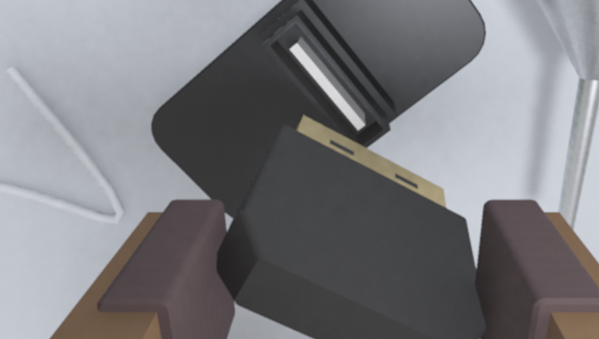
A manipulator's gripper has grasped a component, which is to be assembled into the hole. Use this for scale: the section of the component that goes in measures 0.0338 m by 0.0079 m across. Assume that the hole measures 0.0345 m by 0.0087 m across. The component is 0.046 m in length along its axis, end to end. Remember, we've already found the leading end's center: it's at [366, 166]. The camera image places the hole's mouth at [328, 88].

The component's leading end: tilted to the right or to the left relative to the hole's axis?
right
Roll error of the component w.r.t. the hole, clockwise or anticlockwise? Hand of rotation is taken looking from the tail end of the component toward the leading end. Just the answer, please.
anticlockwise
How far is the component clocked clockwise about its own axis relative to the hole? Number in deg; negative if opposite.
-22.3
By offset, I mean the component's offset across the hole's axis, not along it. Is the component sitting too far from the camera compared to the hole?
Yes
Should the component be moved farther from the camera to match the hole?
No
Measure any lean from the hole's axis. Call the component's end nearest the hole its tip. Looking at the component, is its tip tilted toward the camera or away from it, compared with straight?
toward
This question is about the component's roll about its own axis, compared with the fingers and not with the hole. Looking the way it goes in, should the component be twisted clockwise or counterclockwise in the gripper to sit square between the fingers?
It should be twisted counterclockwise in the gripper.
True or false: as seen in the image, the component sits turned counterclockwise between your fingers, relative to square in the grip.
False
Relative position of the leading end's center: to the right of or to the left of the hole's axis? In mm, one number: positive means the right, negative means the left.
10
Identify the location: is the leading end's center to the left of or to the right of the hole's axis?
right
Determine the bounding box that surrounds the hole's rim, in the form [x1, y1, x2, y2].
[269, 23, 383, 148]
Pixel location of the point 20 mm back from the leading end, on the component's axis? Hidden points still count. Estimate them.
[360, 220]
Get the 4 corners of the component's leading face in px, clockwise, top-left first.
[303, 114], [443, 188], [423, 214], [287, 144]
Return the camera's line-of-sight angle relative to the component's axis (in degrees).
29.1°
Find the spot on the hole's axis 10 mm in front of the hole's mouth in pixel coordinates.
[326, 99]
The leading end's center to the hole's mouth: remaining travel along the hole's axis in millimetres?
Hard to tell when looking along the axis: roughly 17 to 31 mm. A side view would settle it.
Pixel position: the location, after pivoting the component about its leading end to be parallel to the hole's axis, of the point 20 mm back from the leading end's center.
[368, 209]
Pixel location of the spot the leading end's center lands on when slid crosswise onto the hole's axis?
[322, 121]
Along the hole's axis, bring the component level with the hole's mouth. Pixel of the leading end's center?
[364, 127]
